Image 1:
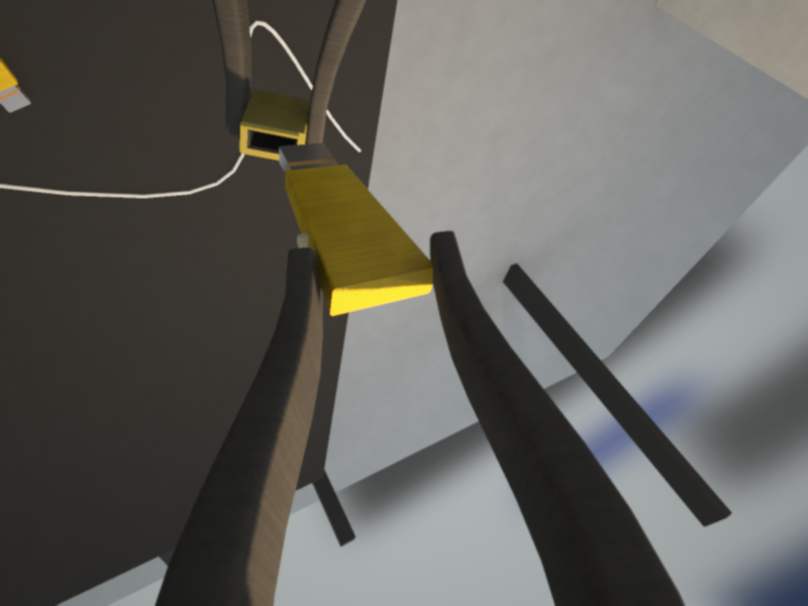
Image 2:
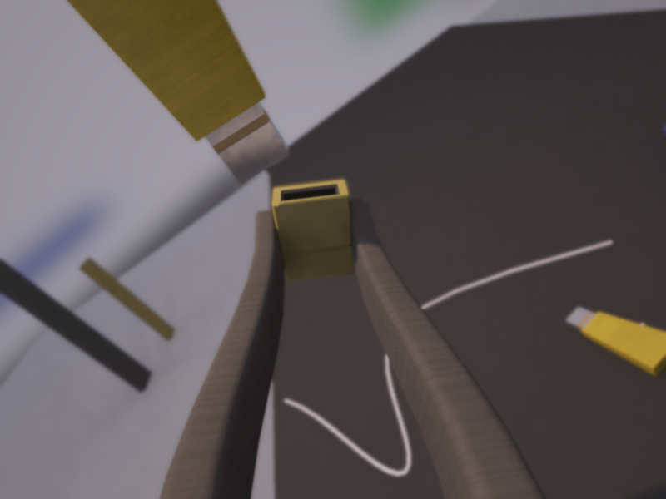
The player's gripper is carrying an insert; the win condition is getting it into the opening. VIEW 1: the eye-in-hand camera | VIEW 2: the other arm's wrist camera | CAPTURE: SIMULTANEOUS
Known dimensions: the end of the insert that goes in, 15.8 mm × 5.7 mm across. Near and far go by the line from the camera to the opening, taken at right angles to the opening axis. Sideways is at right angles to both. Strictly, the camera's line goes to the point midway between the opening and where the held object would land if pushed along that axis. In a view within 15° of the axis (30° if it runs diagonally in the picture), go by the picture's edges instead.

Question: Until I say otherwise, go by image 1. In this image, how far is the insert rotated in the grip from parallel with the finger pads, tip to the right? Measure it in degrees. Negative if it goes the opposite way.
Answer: -19
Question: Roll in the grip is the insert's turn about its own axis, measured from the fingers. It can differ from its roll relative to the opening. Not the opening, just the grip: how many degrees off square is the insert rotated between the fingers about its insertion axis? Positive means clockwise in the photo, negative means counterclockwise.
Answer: 14°
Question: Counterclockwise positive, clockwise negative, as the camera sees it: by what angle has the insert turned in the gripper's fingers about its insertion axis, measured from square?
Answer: -14°
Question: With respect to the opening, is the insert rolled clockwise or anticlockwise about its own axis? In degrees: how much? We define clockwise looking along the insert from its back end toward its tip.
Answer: anticlockwise, 4°
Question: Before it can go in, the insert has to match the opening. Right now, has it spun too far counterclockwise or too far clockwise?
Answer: counterclockwise
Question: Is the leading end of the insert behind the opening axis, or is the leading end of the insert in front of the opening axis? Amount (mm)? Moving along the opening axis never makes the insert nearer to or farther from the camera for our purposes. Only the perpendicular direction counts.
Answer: in front, 7.2 mm
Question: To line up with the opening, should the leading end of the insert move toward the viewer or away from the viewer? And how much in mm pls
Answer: away, 7.2 mm
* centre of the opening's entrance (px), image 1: (272, 143)
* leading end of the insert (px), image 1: (301, 151)
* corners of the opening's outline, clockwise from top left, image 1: (249, 131), (295, 140), (293, 155), (249, 146)
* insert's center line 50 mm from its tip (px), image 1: (357, 244)
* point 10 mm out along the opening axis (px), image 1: (268, 157)
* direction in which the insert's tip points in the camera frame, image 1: [-0.43, -0.71, 0.56]
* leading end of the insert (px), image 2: (265, 166)
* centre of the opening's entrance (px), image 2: (309, 192)
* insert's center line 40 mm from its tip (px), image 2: (163, 20)
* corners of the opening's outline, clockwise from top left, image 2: (283, 191), (335, 185), (336, 193), (283, 199)
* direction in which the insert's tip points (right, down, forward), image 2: [0.48, 0.70, 0.52]
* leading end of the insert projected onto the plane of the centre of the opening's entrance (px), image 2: (273, 205)
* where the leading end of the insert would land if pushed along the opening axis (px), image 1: (304, 134)
